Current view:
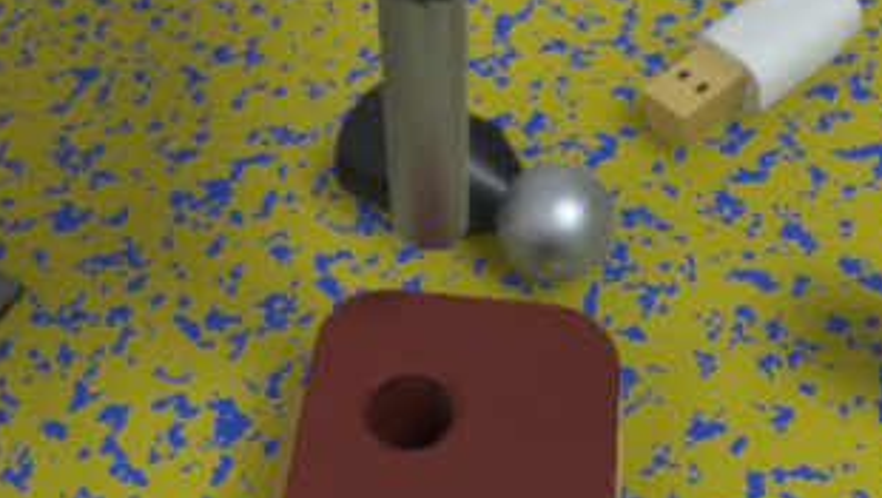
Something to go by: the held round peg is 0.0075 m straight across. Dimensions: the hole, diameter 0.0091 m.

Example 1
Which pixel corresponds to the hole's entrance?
(410, 406)
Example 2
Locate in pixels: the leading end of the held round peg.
(430, 220)
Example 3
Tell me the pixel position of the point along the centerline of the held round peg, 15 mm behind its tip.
(426, 120)
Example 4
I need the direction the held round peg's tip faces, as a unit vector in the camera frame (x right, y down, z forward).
[0.03, 0.65, 0.76]
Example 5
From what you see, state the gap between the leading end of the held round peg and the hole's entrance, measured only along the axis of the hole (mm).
19.7
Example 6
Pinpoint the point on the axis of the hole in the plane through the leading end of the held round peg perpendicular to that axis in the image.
(406, 298)
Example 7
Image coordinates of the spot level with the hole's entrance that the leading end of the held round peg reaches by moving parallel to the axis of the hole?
(432, 331)
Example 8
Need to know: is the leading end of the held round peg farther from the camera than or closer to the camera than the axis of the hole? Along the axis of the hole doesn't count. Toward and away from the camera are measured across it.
Farther
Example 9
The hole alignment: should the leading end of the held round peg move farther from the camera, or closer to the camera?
Closer
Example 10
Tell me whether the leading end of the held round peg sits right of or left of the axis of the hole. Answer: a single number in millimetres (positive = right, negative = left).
2.6
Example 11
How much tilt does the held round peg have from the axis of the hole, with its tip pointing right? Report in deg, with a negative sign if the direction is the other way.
1
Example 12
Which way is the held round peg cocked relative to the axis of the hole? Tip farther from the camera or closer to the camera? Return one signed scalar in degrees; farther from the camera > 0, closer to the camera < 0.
1
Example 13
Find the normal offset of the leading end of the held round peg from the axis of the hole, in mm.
9.5
